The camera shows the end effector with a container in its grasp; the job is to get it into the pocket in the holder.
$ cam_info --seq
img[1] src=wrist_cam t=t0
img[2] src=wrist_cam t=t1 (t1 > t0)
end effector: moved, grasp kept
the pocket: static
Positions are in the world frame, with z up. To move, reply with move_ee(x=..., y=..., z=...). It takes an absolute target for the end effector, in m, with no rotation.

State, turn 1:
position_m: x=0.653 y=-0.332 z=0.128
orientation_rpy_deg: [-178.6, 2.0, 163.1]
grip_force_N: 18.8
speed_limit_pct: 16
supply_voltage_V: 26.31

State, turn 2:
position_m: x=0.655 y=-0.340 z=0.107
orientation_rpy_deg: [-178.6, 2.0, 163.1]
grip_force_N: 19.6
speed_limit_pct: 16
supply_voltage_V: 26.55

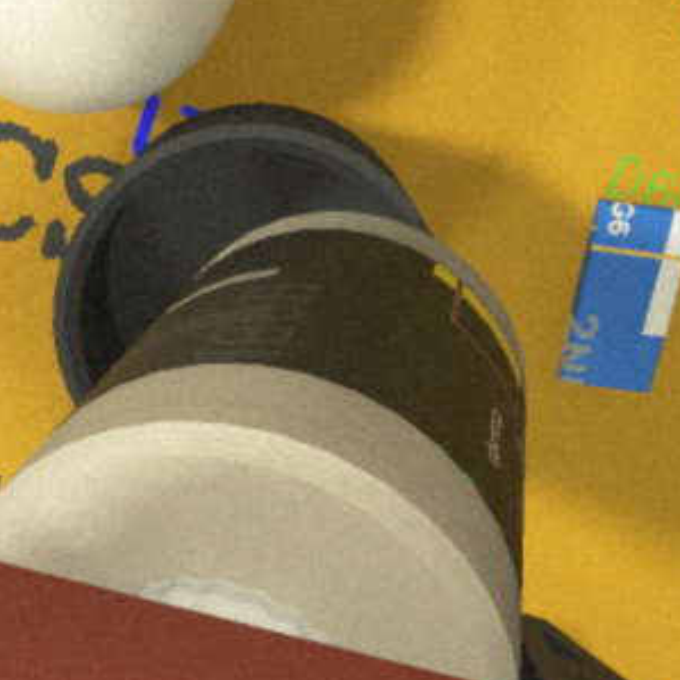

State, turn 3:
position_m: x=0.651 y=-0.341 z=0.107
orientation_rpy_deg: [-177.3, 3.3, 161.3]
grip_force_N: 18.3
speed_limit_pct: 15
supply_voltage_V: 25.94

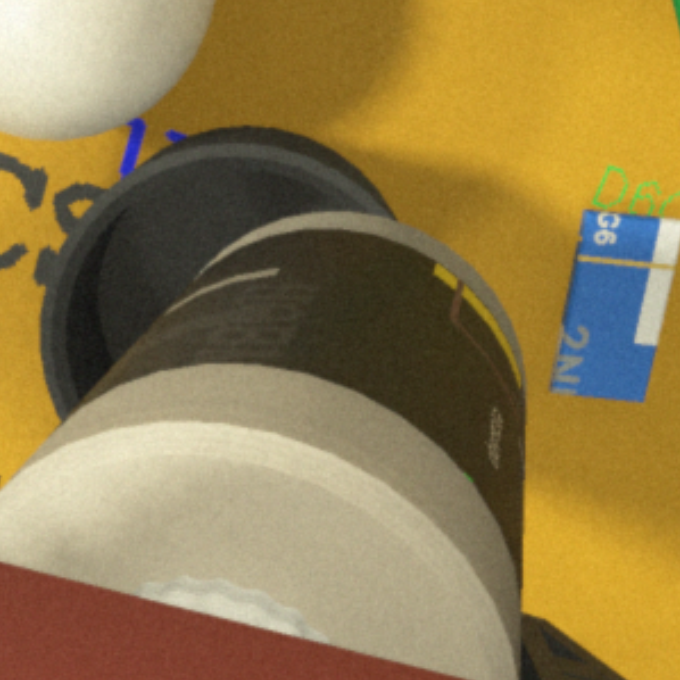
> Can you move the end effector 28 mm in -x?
move_ee(x=0.623, y=-0.341, z=0.107)
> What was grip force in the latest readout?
18.3 N
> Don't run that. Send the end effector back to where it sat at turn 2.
move_ee(x=0.655, y=-0.340, z=0.107)
